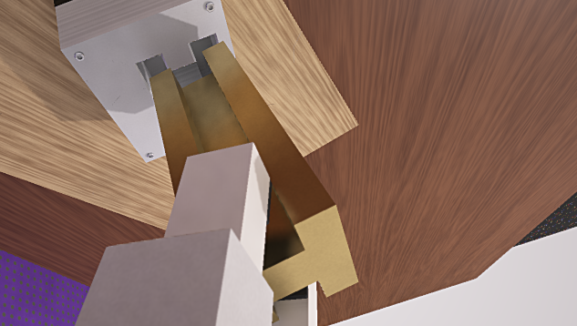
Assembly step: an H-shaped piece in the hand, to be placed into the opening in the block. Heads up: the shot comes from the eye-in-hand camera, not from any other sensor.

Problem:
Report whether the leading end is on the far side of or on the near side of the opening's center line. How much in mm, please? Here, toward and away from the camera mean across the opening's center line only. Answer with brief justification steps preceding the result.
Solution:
Leading end at (204, 94), opening at (188, 81)
Gap along the axis ≈ 16.1 mm
Pushed straight in, it lands at (196, 74)
Its miss has a component of 4.0 px to the near side
Scale that way ≈ 1.52 px/mm
Offset = 4.0 / 1.52 = 2.6 mm
Answer: near side, 2.6 mm
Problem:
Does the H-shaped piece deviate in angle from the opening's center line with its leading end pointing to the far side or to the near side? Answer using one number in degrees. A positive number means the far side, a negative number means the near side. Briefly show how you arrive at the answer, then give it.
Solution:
If it were straight, the H-shaped piece would be seen about 43° from end-on
It's seen about 27° from end-on
Its tail end leans 43 - 27 = 16° to the near side, so its leading end points to the far side
Answer: 16
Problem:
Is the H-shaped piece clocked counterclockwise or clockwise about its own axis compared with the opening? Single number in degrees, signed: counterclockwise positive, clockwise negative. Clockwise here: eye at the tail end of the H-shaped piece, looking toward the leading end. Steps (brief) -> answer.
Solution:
Across its leading end, its midline runs from (169, 111) to (238, 77)
Matched to the opening, that would run from (168, 108) to (239, 80)
So it's rolled about 5° counterclockwise
Answer: 5
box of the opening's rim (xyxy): [140, 38, 231, 118]
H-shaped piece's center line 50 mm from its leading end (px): (227, 146)
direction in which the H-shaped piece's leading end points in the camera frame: [-0.30, -0.65, 0.70]
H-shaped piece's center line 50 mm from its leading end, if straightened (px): (233, 168)
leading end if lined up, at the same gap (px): (196, 101)
